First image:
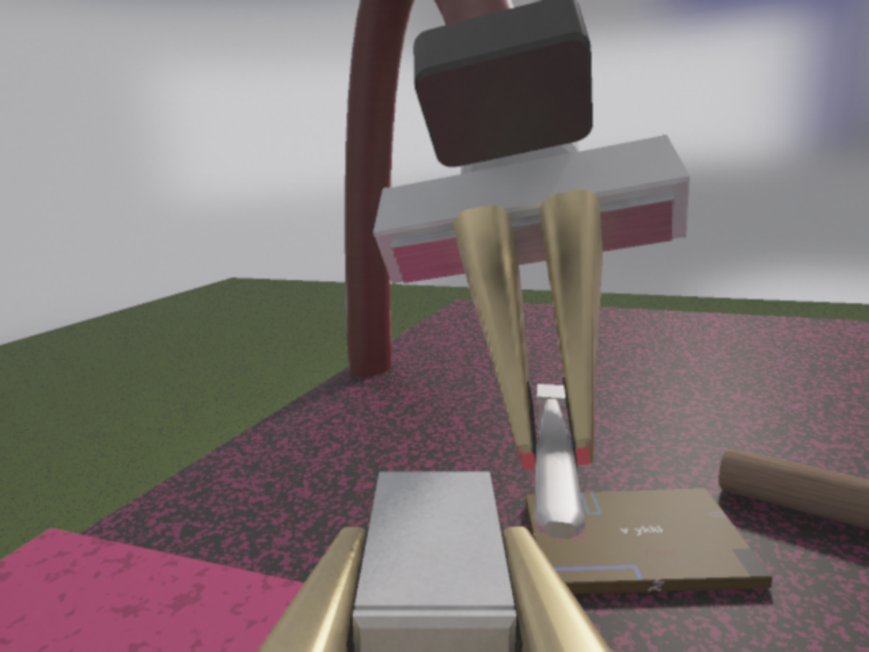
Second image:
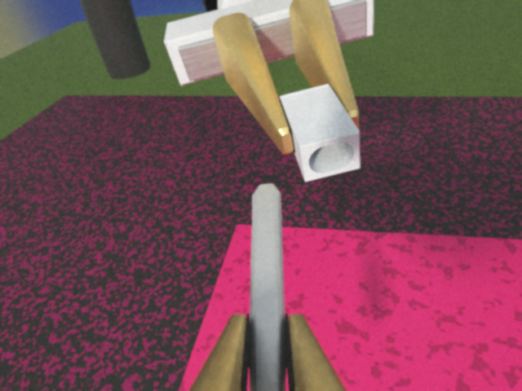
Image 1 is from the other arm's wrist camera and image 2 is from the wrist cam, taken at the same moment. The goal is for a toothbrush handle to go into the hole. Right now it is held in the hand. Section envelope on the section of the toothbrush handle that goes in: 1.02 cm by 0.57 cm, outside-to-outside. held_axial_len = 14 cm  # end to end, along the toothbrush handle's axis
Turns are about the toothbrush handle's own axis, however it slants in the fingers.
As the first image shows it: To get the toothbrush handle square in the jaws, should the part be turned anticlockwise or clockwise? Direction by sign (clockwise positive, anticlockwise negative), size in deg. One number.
-11
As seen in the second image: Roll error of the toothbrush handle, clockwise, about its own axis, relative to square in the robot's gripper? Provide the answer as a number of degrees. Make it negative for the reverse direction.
-11
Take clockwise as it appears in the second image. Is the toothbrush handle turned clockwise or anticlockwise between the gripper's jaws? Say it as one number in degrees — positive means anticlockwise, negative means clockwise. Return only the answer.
11
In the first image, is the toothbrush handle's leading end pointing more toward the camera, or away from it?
toward
